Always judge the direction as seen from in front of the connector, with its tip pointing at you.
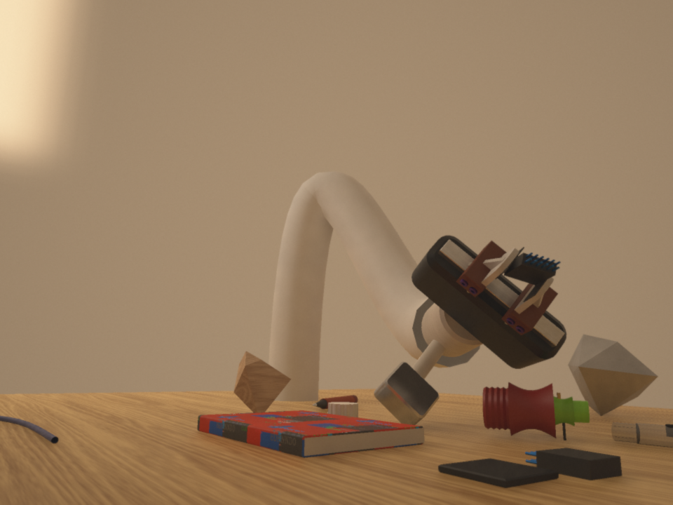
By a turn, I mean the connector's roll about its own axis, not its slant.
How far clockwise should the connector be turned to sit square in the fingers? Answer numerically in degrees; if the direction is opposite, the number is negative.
24.8

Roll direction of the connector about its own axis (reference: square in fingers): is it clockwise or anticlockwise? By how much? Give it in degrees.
Anticlockwise, 24.8°
